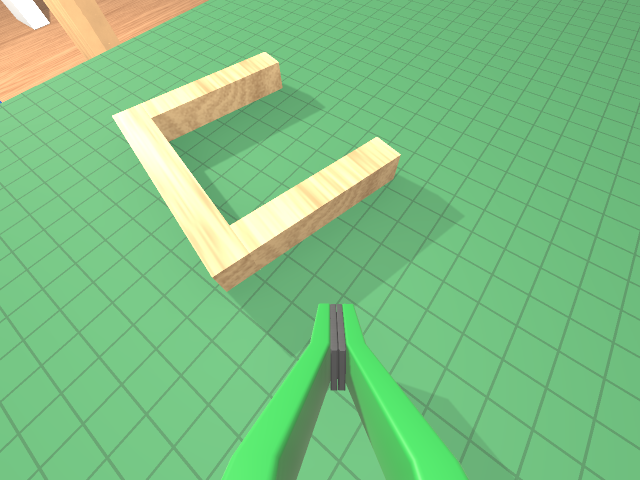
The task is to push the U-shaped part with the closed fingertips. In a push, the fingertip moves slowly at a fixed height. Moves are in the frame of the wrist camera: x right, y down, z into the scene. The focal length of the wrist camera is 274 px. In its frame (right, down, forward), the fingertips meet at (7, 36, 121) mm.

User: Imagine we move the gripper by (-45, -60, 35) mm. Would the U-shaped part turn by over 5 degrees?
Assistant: No.

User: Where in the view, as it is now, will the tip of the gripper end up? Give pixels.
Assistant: (253, 197)

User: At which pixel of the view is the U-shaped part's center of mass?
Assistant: (228, 157)

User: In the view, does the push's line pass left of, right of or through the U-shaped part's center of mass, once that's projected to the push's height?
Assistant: Through it

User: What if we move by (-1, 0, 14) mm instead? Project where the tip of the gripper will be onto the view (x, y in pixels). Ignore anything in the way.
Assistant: (332, 312)
